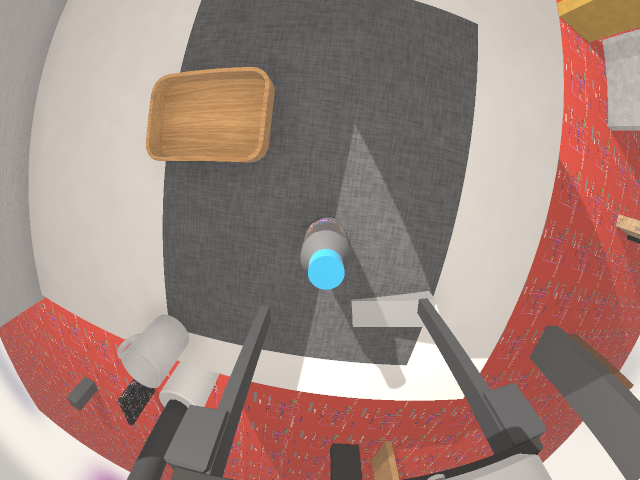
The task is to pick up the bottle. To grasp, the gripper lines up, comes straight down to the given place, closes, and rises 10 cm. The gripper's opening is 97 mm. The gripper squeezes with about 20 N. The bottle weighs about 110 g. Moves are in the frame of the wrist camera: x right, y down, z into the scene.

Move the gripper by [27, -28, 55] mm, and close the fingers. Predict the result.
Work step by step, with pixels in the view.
Open fingertips: [313, 262] and [424, 257]
Their height above the table: 93 mm
Way in: a finger hits the bottle at [307, 271].
Answer: A finger hits the bottle on the way in.
